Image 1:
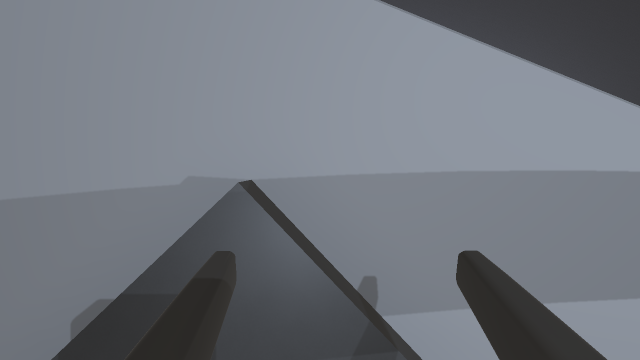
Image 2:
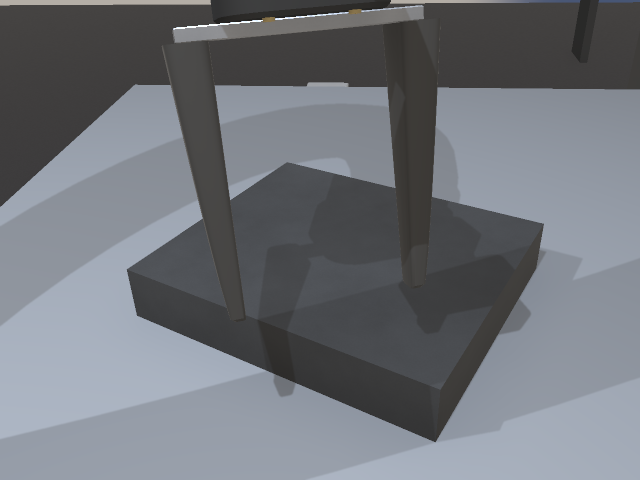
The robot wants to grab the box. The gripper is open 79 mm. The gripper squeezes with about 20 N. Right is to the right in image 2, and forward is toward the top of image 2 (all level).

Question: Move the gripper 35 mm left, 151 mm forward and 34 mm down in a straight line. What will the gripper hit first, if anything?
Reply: Nothing
